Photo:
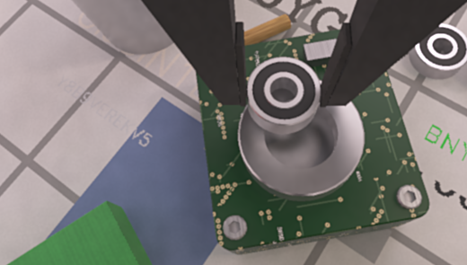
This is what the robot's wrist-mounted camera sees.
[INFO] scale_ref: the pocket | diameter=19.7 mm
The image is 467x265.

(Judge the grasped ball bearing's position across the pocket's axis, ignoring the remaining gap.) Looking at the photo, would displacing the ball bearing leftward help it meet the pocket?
No
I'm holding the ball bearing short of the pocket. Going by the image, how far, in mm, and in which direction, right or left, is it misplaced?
5.6 mm, left
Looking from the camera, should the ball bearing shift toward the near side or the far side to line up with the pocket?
Near side
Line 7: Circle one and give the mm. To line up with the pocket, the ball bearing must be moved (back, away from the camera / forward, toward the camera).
Forward, toward the camera, 8.0 mm
